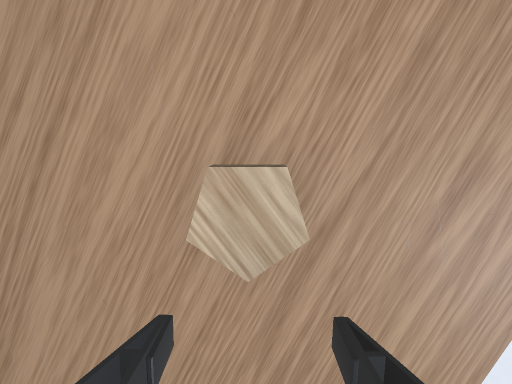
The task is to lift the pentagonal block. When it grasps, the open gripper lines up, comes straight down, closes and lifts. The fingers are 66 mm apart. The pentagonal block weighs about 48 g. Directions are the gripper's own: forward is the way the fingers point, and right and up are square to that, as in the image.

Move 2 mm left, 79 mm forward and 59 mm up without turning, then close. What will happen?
It's held firmly, and lifts cleanly.

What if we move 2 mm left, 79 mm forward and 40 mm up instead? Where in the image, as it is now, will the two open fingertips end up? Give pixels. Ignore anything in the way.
(200, 199) and (301, 200)

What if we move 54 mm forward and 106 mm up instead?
(194, 87) and (317, 89)
